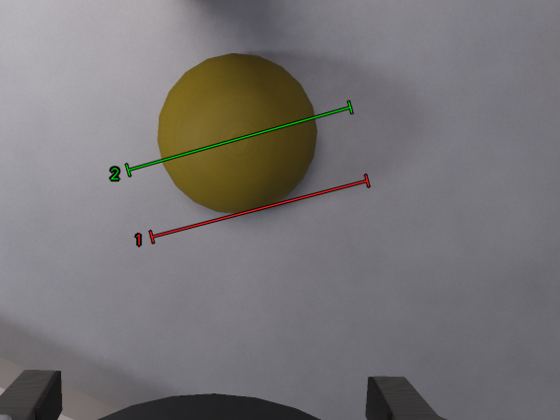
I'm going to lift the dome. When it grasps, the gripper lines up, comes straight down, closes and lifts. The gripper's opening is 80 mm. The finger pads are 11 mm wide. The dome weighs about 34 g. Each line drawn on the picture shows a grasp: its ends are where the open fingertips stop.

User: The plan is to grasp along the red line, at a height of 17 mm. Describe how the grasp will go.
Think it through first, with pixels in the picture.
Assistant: Open fingertips: [151, 236] and [367, 180]
Way in: clear.
The fingers overlap it by 4 mm from their tips.
They meet a corner or a slope.
That's too steep for friction to hold.
Answer: It slips out as the fingers close.
